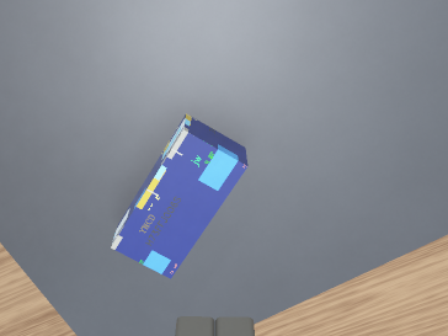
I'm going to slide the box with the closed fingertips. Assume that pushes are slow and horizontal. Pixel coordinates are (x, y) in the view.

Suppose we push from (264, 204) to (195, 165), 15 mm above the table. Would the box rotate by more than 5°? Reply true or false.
true
